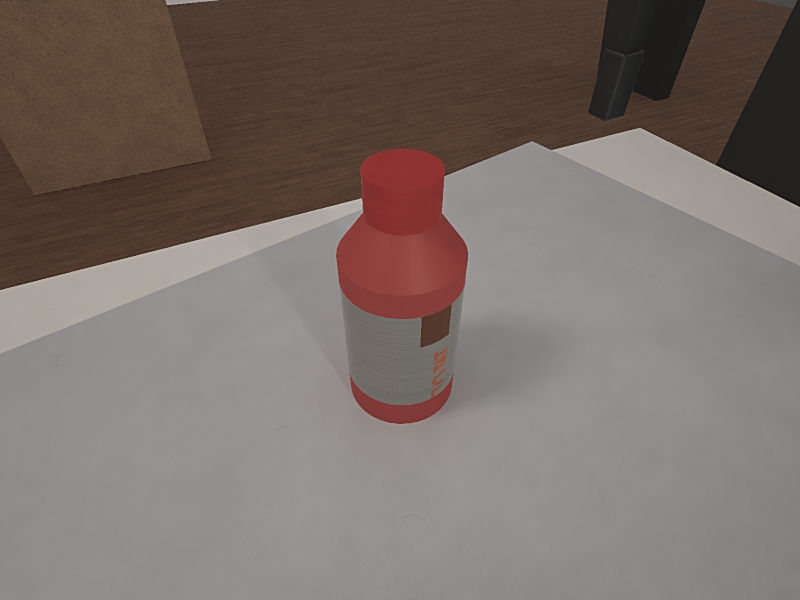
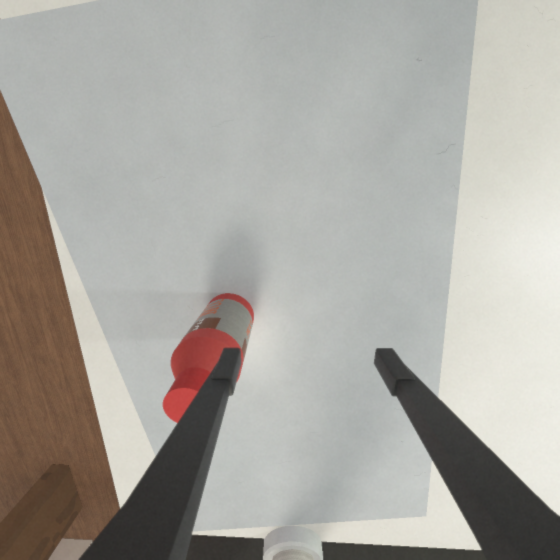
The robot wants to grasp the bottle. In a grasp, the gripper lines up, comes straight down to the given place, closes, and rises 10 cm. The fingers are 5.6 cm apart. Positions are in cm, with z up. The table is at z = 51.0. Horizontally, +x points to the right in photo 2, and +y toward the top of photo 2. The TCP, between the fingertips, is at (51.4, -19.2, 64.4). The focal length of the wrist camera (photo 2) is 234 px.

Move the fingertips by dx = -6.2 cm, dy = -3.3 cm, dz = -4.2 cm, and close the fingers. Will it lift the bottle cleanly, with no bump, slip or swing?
No
